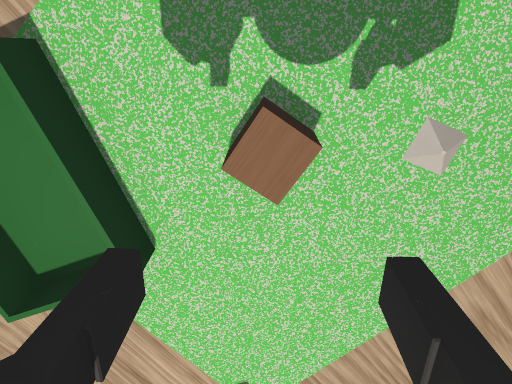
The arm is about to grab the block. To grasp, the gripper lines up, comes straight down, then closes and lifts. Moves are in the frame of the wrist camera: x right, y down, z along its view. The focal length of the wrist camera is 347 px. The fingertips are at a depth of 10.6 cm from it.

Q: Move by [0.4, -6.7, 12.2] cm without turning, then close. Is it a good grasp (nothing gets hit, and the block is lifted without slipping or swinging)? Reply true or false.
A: true

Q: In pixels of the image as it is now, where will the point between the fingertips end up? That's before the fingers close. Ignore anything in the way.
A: [265, 129]

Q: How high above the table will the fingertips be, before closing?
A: 1.5 cm

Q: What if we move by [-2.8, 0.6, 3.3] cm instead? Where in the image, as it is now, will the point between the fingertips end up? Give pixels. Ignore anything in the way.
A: [191, 271]

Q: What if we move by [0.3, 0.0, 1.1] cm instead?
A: [269, 268]
